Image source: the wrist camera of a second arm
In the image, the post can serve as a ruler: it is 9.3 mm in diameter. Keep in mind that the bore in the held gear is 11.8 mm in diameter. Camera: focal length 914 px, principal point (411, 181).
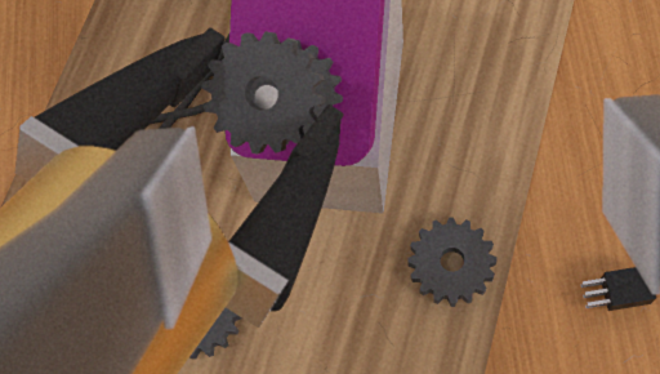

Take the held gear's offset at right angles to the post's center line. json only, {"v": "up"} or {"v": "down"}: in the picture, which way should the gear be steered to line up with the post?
{"v": "down"}
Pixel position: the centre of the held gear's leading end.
(266, 92)
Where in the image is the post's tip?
(267, 98)
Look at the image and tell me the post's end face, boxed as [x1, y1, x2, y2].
[254, 85, 280, 111]
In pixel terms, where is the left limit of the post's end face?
(254, 98)
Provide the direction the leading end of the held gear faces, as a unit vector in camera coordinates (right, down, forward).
[0.09, -0.12, 0.99]
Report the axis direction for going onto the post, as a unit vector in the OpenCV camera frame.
[0.06, -0.14, 0.99]
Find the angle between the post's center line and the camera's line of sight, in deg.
12.6 deg
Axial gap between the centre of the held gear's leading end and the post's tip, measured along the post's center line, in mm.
Can't tell exactly from nearly end-on: roughly 0 to 6 mm. A side view would help.
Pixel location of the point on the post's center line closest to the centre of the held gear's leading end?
(266, 98)
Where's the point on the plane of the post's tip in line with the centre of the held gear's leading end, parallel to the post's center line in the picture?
(267, 92)
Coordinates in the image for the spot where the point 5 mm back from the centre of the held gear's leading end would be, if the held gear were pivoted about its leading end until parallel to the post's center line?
(263, 93)
